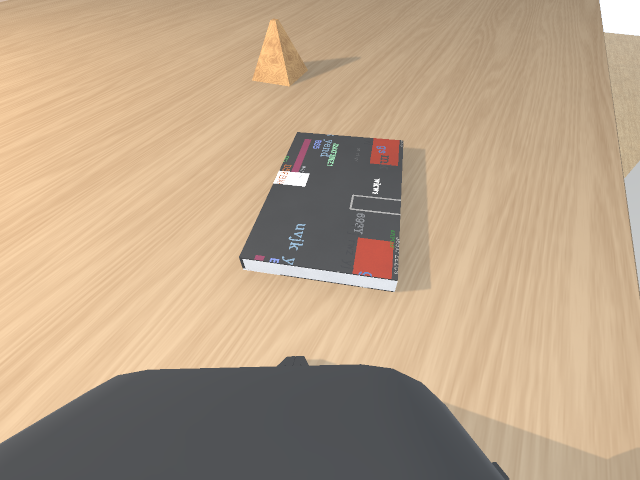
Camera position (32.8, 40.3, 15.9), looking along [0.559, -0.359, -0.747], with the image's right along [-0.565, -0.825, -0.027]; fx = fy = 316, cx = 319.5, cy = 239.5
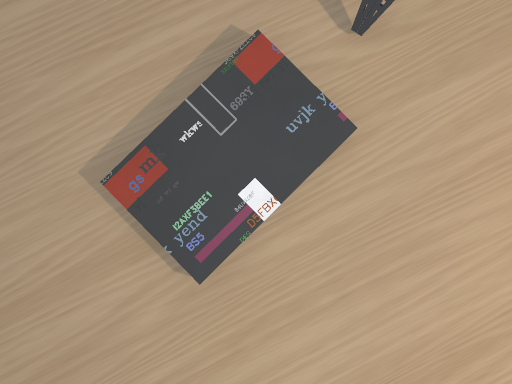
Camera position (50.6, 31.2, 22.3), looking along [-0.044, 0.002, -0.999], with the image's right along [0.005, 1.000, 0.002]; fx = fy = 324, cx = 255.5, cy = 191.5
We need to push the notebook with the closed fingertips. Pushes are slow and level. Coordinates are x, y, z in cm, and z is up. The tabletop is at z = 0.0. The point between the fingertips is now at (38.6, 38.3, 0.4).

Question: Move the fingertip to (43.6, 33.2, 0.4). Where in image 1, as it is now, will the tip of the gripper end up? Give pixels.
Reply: (322, 250)

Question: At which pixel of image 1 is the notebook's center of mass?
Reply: (335, 195)

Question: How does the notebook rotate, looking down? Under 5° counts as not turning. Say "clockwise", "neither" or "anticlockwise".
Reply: neither
